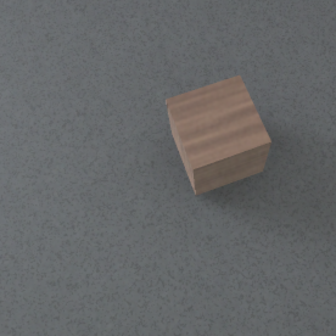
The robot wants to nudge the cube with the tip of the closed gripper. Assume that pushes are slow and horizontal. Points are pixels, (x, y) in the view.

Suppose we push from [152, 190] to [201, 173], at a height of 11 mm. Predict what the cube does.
It slides, and turns counterclockwise by about 10° (seen from above).
